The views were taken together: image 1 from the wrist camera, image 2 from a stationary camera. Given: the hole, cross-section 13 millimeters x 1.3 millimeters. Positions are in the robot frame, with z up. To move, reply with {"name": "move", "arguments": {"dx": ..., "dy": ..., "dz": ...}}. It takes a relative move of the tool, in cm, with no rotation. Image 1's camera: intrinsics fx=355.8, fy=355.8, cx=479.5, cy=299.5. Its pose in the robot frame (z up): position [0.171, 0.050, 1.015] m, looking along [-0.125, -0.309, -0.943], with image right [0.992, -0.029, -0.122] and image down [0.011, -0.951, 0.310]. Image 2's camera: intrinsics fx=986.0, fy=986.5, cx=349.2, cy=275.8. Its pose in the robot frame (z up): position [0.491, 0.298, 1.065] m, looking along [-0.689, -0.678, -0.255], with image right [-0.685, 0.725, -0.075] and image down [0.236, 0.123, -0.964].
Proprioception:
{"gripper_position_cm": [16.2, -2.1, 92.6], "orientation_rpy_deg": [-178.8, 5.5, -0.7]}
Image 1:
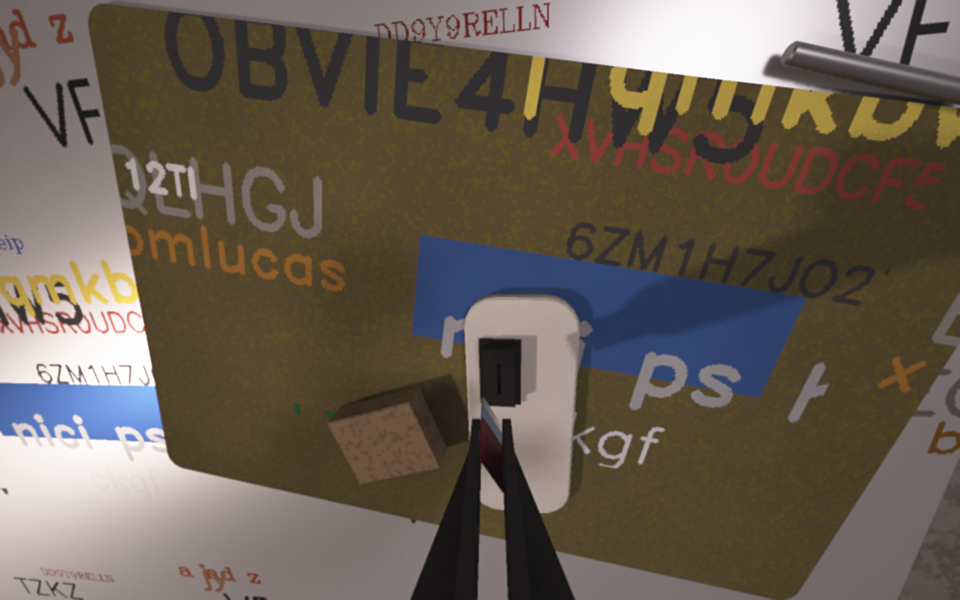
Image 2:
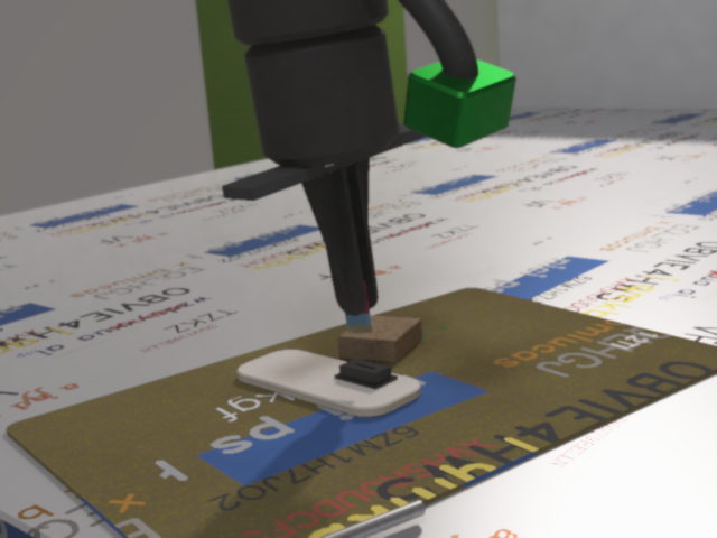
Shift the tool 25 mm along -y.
{"name": "move", "arguments": {"dx": 0.0, "dy": -2.5, "dz": 0.0}}
